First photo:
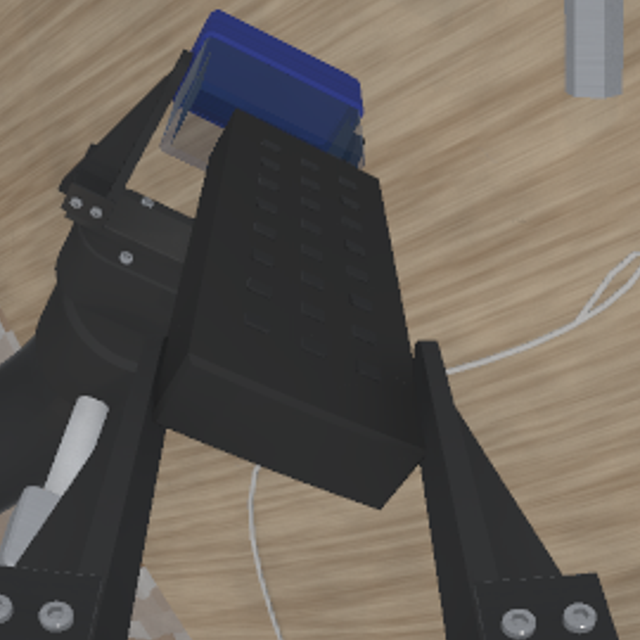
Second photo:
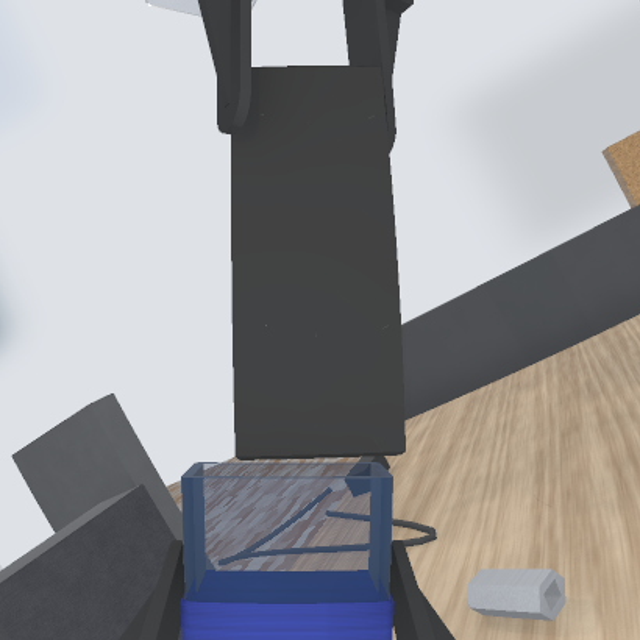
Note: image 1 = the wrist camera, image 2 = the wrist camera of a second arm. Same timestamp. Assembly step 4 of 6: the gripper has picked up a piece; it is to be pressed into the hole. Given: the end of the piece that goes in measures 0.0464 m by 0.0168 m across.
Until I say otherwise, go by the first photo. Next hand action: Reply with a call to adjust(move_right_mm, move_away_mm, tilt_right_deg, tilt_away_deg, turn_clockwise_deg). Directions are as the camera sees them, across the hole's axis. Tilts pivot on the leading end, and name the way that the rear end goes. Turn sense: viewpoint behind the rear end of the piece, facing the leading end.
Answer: adjust(-9.6, -1.1, 0, 4, 0)

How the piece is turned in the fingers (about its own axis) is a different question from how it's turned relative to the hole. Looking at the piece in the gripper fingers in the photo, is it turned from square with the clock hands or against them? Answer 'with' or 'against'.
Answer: with

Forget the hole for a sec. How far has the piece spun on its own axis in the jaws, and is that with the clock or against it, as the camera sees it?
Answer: 27 degrees with the clock
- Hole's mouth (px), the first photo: (262, 155)
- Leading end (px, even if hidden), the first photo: (294, 166)
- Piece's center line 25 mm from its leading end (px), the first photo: (294, 204)
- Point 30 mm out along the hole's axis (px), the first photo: (256, 207)
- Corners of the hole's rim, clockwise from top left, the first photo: (200, 89), (353, 163), (320, 216), (170, 145)
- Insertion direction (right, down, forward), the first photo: [0.02, -0.40, 0.92]
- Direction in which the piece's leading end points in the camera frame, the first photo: [0.01, -0.33, 0.94]
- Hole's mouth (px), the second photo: (287, 470)
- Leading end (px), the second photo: (319, 456)
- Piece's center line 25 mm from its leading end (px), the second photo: (317, 368)
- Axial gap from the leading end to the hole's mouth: 3 mm
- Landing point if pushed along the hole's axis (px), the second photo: (319, 468)
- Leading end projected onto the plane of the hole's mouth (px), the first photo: (294, 160)

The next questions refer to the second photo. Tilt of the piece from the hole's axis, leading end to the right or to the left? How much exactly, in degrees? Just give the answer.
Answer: 2° right
